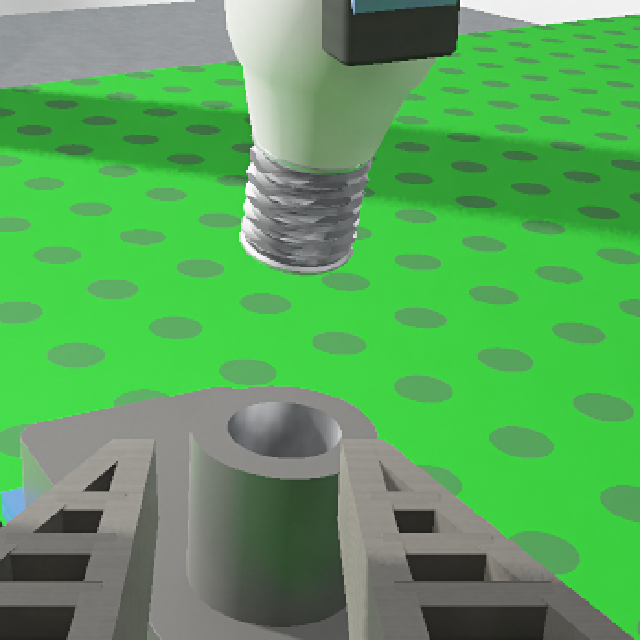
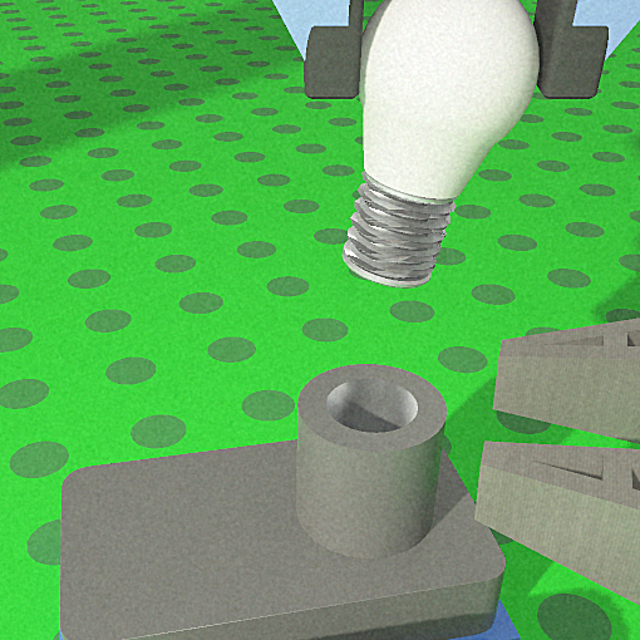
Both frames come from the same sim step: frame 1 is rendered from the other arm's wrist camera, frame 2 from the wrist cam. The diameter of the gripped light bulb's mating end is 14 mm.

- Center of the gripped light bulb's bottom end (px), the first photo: (295,245)
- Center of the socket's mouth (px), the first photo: (284,429)
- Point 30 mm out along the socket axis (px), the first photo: (301,207)
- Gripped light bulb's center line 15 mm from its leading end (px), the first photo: (315,129)
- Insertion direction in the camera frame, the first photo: [-0.05, 0.86, 0.50]
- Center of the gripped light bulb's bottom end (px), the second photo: (385,267)
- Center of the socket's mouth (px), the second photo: (371,404)
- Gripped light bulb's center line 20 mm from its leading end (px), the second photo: (425,135)
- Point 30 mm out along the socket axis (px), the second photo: (383,237)
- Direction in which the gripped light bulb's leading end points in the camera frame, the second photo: [-0.21, 0.82, 0.54]
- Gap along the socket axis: 26 mm
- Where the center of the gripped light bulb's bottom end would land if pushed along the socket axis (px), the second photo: (375,406)
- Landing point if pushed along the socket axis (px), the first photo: (281,431)
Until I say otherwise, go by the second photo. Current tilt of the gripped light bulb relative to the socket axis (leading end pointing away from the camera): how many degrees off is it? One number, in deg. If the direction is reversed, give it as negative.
-2
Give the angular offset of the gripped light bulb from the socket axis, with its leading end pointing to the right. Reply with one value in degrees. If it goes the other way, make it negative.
-12
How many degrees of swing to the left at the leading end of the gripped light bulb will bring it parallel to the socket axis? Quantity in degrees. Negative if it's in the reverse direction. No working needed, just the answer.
-12
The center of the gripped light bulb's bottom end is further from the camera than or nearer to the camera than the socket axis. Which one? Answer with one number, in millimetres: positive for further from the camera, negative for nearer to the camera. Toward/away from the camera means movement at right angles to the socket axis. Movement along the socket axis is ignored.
-1
